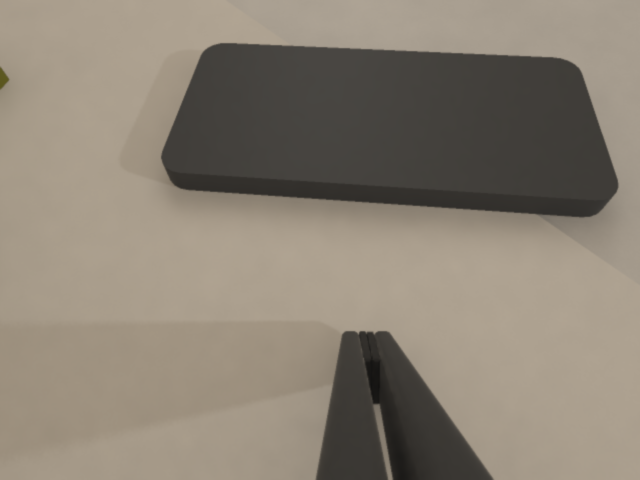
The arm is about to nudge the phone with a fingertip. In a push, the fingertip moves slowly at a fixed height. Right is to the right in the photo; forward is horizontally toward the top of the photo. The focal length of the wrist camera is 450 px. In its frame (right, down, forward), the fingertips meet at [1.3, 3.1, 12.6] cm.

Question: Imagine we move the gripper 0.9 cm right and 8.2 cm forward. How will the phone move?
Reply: It slides along with almost no turn.
